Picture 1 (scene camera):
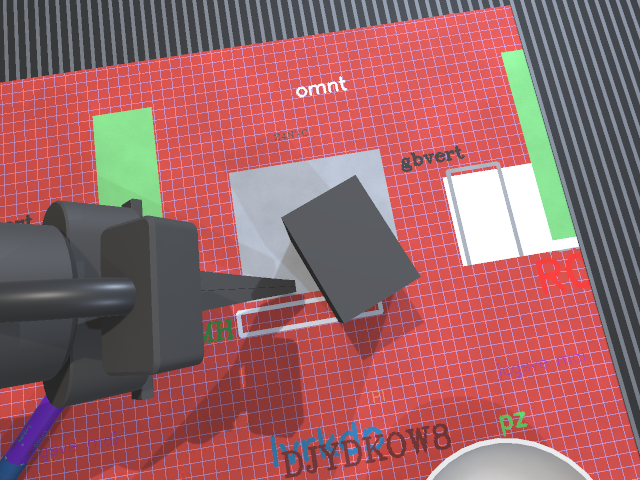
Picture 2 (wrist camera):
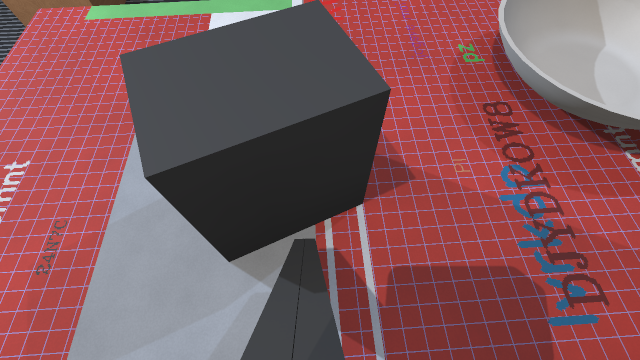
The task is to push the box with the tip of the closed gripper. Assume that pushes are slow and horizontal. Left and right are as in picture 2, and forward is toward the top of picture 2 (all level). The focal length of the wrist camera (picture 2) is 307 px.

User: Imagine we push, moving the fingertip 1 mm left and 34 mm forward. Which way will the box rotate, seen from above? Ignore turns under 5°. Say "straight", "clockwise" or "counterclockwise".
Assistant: counterclockwise

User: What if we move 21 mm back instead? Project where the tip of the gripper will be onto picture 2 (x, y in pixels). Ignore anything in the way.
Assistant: (304, 307)

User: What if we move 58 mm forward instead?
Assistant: (308, 140)
